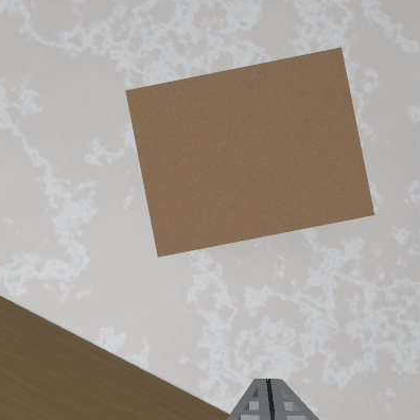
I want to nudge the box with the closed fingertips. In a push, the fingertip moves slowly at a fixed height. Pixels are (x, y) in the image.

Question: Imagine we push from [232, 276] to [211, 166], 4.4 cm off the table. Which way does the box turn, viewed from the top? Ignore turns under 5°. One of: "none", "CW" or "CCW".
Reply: CW
